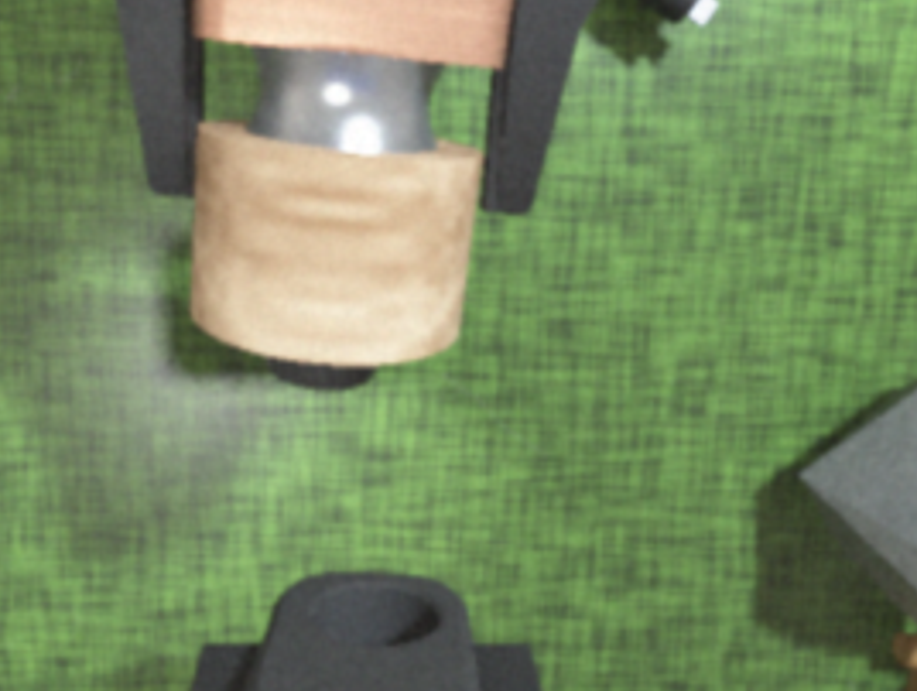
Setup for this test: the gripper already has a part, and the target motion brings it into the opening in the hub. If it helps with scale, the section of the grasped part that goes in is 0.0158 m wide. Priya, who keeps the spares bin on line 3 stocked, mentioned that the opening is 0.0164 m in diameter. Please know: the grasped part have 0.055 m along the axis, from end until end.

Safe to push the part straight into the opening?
No. Swing the part's tail end 5° left and 11° farther from the camera, pivoting on its tip. Move the part 8 mm right and 15 mm closer to the camera. Then guide it straight in.

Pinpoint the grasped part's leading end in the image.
x=321, y=370

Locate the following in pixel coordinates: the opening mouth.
x=375, y=611

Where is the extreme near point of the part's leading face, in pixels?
x=318, y=391

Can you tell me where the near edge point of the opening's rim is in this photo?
x=377, y=644

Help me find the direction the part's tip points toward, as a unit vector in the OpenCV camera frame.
[-0.10, 0.95, 0.28]

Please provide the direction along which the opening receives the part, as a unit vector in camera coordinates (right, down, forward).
[-0.01, 0.99, 0.10]

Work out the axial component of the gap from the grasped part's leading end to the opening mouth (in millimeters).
29

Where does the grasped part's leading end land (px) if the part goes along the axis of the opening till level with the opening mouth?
x=319, y=560
